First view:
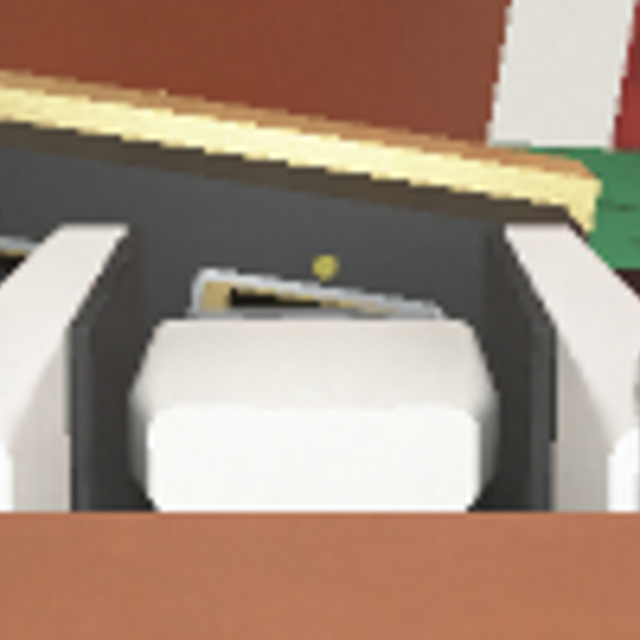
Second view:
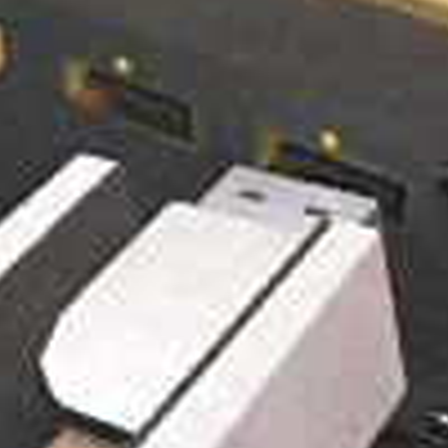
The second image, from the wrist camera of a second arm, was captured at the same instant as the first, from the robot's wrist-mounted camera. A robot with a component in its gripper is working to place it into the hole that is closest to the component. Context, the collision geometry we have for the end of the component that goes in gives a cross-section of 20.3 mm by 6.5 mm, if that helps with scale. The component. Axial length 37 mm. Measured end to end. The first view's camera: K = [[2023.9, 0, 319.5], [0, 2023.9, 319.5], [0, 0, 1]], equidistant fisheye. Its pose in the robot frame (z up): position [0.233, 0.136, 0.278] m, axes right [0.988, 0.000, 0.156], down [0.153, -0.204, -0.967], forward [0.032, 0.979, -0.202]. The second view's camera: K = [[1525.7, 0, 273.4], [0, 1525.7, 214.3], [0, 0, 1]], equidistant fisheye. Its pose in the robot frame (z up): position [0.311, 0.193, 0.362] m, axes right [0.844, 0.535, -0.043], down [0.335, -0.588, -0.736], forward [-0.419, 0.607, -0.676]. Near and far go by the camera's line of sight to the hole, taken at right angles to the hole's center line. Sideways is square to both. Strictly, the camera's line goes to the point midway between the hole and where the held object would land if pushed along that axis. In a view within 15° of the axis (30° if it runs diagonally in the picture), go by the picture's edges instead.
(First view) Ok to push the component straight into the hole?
Not yet. Turn the component 9° clockwise, as seen from its back end. Then guide it straight in.

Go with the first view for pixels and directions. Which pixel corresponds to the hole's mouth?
x=314, y=333

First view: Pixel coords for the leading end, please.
x=314, y=345

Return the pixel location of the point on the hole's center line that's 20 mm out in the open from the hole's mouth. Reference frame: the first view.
x=313, y=387

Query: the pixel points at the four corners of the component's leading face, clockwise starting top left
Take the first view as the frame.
x=196, y=309, x=432, y=309, x=431, y=382, x=197, y=382

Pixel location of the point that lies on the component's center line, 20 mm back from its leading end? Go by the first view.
x=313, y=402

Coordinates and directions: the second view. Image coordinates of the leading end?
x=309, y=202

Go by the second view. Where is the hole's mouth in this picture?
x=331, y=178

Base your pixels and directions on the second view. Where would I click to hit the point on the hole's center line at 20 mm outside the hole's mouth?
x=241, y=279

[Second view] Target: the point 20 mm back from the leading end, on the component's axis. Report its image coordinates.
x=215, y=308

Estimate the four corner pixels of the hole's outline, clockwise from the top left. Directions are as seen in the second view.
x=259, y=129, x=407, y=184, x=406, y=227, x=261, y=171

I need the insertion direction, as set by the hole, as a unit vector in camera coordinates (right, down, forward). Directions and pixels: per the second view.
[0.53, -0.59, 0.61]

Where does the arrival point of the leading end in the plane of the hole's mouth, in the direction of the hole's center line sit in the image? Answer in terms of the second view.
x=331, y=177

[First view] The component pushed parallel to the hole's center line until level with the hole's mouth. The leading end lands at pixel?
x=314, y=332
